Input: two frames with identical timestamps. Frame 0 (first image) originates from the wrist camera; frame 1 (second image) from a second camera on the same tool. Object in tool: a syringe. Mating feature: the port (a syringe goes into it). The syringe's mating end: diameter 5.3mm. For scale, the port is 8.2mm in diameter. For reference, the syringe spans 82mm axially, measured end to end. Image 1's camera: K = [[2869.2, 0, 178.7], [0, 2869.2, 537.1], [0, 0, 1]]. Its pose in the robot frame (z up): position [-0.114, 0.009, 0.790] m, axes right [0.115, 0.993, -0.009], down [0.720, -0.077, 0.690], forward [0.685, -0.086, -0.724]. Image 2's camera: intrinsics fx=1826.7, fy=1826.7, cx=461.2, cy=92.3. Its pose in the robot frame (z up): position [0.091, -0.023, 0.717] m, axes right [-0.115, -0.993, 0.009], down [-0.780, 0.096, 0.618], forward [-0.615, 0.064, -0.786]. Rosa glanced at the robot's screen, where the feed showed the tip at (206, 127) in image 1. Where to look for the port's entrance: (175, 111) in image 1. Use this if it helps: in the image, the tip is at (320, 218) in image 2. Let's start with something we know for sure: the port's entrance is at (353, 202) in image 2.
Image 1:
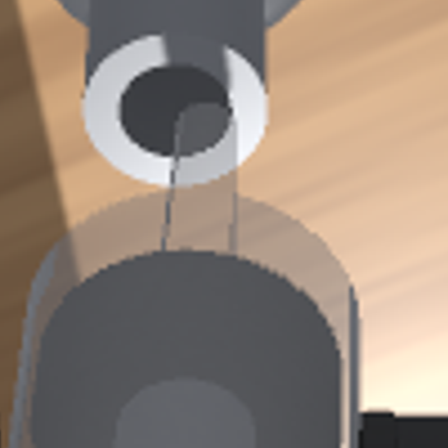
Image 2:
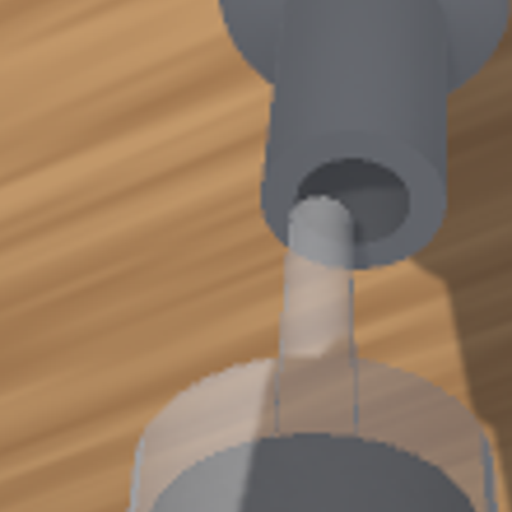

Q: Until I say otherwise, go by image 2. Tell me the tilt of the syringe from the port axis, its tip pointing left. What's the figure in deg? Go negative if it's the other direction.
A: 2.2
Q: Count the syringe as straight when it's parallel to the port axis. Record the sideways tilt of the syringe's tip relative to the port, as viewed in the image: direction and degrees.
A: Left, 2.2°
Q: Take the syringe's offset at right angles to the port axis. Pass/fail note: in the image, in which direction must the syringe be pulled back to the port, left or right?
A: Right
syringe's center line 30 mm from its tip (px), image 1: (188, 394)
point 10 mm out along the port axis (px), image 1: (173, 195)
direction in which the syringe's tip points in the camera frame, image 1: [0.05, -0.67, 0.74]
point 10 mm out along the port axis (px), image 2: (347, 301)
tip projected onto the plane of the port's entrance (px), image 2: (321, 201)
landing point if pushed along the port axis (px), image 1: (206, 112)
